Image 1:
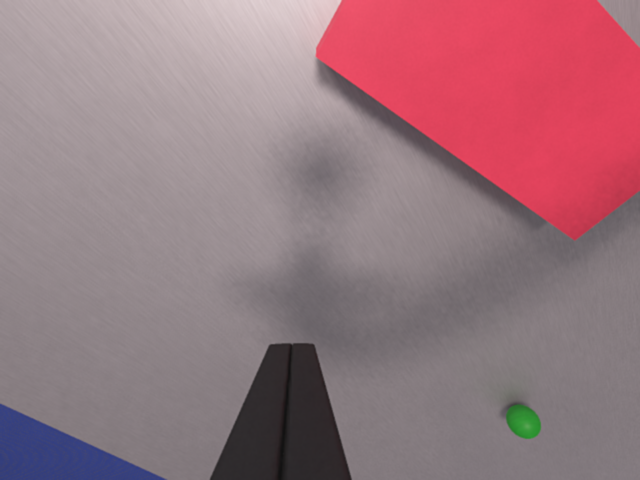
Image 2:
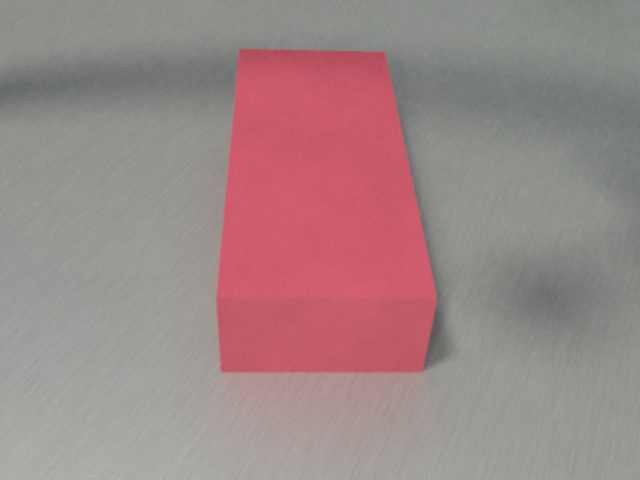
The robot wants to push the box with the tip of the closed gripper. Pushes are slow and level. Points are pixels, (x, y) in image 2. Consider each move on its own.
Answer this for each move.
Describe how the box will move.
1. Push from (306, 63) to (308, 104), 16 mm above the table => It slides along with almost no turn.
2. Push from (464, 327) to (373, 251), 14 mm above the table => It slides, and turns clockwise by about 15° (seen from above).
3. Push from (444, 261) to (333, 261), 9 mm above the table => It slides, and turns clockwise by about 25° (seen from above).
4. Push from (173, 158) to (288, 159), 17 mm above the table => It slides, and turns clockwise by about 20° (seen from above).
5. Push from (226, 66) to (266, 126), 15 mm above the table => It slides along with almost no turn.
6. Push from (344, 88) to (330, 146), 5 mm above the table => It slides along with almost no turn.
